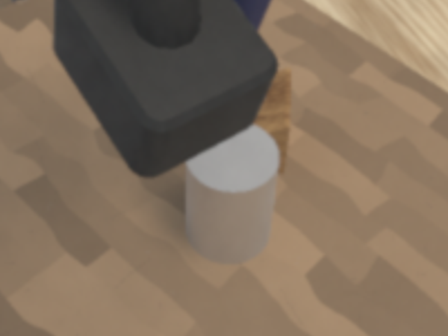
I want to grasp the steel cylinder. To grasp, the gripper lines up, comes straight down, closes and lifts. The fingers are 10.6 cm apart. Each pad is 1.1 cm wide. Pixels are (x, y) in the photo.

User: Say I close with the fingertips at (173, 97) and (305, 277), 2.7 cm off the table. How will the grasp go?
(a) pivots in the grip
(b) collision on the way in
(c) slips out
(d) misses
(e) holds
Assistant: e
